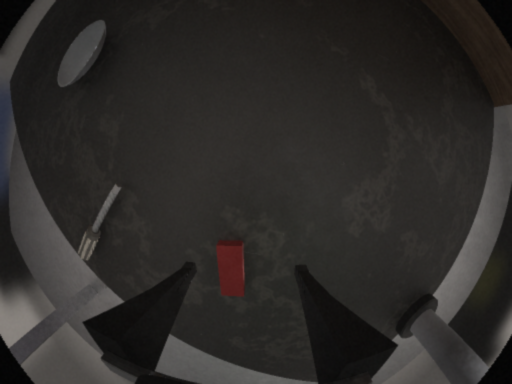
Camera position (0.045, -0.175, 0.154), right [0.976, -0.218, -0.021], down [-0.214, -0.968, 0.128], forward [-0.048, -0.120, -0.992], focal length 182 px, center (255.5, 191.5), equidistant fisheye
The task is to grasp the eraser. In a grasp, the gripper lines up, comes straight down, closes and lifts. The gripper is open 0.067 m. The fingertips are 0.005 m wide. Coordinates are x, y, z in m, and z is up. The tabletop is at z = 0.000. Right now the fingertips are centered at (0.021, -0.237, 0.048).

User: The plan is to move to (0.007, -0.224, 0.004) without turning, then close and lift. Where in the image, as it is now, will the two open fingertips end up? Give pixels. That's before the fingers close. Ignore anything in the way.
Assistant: (194, 231) and (267, 233)

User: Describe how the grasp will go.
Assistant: The fingers miss it, and close on air.

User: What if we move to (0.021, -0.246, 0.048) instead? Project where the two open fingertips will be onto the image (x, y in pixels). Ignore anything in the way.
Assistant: (200, 277) and (296, 280)

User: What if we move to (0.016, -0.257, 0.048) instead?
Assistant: (200, 289) and (292, 292)

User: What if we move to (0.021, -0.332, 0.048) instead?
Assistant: (233, 346) and (305, 344)

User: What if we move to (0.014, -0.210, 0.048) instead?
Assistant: (175, 232) and (277, 235)

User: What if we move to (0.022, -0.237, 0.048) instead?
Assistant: (198, 266) and (296, 268)

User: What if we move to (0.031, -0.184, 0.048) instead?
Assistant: (187, 189) and (297, 189)
